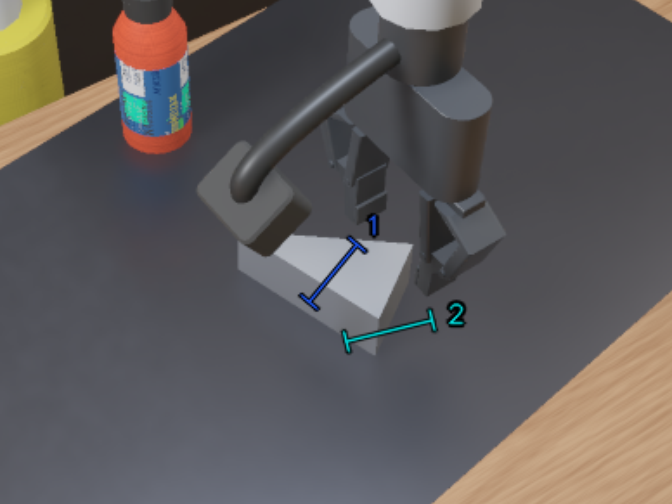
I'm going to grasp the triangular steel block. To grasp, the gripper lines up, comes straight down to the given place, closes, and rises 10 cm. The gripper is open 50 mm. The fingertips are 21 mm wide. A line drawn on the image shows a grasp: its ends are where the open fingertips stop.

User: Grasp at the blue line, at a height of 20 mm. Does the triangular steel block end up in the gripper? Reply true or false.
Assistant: true
